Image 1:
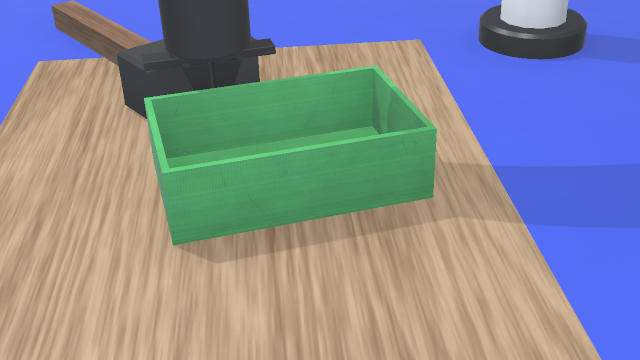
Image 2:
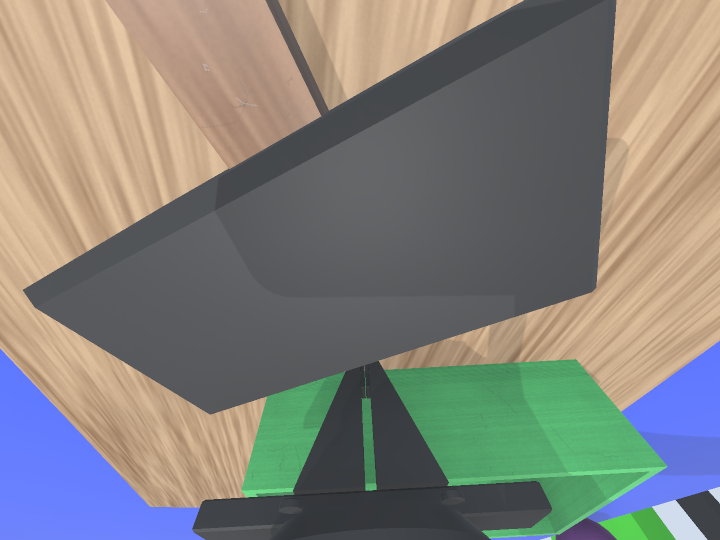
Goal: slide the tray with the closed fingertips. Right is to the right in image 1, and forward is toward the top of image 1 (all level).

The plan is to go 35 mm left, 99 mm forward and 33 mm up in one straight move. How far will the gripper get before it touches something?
About 30 mm
